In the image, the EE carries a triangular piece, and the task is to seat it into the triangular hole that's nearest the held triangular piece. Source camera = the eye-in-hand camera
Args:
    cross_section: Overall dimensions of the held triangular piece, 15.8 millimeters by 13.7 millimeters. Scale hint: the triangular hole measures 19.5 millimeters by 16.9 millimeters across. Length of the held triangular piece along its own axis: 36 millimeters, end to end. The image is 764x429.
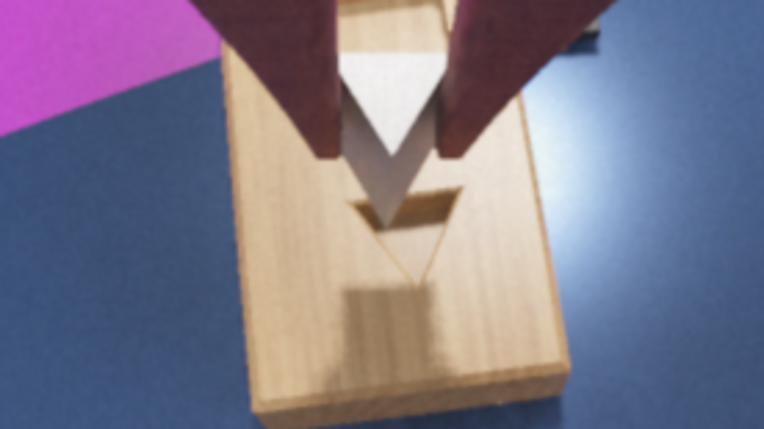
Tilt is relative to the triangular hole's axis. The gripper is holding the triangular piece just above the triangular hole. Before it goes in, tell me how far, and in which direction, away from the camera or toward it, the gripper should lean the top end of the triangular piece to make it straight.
5 degrees, away from the camera
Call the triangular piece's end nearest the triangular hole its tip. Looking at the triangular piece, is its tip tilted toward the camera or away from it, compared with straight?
away
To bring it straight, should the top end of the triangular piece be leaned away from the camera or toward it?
Lean it 5 degrees away from the camera.
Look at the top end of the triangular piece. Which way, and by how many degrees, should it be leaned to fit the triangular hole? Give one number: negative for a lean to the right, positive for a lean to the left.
+4°
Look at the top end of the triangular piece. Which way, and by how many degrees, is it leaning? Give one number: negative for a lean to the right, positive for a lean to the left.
-4°
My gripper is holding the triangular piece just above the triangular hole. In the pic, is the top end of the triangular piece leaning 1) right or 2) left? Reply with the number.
1
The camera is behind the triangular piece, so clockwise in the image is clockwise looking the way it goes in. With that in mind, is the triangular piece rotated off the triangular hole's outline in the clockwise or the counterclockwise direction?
It's rotated off in the clockwise direction.
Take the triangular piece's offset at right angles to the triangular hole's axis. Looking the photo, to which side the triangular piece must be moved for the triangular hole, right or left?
Right
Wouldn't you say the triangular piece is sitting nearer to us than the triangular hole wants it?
Yes
